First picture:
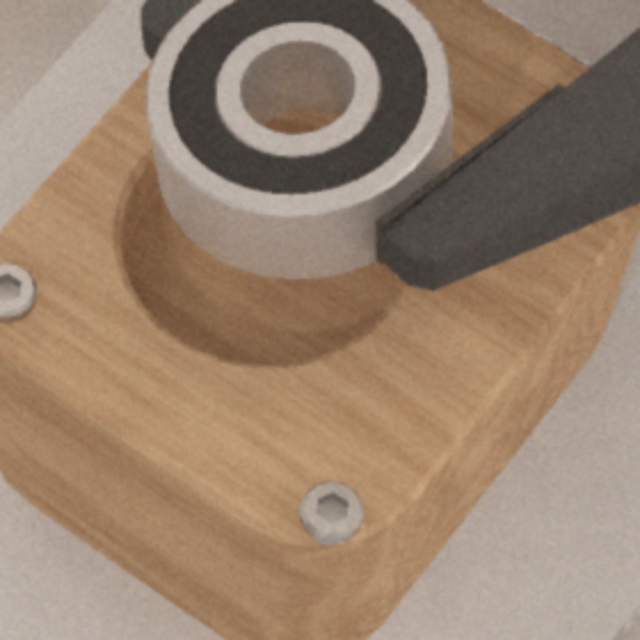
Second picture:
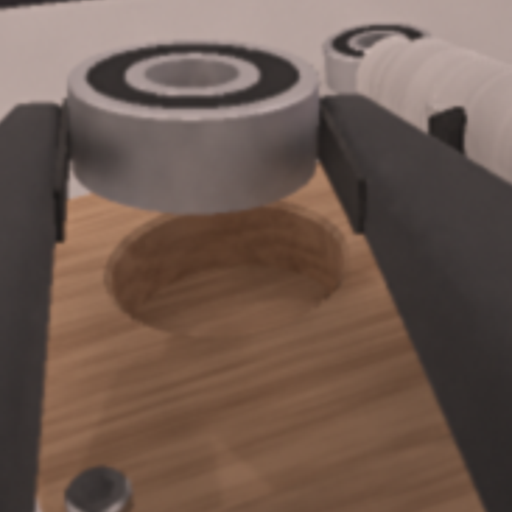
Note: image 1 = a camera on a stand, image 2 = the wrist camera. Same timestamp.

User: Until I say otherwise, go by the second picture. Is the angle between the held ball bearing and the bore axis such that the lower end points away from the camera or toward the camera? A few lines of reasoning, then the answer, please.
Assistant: Lower end at [192, 159]
10 mm back along its center line: [191, 79]
If it were straight, that would be at [180, 82]
The difference has a component of 2.0 px away from the camera
At about 3.27 px/mm, that's 2.0 / 3.27 = 0.6 mm
Its rear end leans asin(0.6 / 10) = 3° that way, so its lower end points toward the camera
Answer: toward

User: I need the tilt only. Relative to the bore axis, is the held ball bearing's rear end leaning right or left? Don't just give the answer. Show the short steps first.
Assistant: Lower end at [192, 159]
10 mm back along its center line: [191, 79]
If it were straight, that would be at [180, 82]
The difference has a component of 11.5 px right
At about 8.75 px/mm, that's 11.5 / 8.75 = 1.3 mm
Its rear end leans asin(1.3 / 10) = 7° that way, so its lower end points left
Answer: right

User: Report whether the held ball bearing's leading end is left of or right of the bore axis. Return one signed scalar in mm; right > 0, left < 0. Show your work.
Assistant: Lower end at [192, 159], bore at [224, 259]
Gap along the axis ≈ 15.6 mm
Pushed straight in, it lands at [209, 271]
Its miss has a component of 16.3 px left
Scale that way ≈ 8.01 px/mm
Offset = 16.3 / 8.01 = 2.0 mm
Answer: -2.0

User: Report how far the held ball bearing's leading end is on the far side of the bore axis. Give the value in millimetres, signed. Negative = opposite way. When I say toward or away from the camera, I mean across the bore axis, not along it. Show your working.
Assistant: The second picture: lower end at [192, 159], bore at [224, 259]
The first picture: lower end at [304, 154], bore at [264, 234]
Let g be the gap along the axis, d the offset away from the second picture's camera, and s the offset to the right in the second picture
s ≈ -2.0 mm
In the second picture it looks 11.9 mm out along the axis: 0.84 g + 0.54 d + 0.01 s = 11.9
In the first picture it looks 8.1 mm out along the axis: 0.51 g - 0.61 d + 0.61 s = 8.1
Solving: g = 15.6 mm, d = -2.2 mm
Answer: -2.2
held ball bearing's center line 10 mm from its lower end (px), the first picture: [297, 92]
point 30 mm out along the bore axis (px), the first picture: [282, 69]
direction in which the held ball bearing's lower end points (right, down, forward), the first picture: [0.11, 0.47, 0.88]
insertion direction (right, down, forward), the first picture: [-0.02, 0.41, 0.91]
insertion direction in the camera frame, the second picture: [0.17, 0.92, 0.37]
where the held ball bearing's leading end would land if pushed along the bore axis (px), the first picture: [293, 236]

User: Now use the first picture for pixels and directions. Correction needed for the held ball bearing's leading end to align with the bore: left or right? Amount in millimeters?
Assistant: left, 3.0 mm

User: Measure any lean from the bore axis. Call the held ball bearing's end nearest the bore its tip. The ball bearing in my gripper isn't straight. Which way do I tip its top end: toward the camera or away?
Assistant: Toward the camera.

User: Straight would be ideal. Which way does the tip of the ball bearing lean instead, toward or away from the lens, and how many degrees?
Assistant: Toward the lens, 3°

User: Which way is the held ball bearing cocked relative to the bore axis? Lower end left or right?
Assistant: right

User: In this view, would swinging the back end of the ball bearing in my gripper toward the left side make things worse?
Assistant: Yes
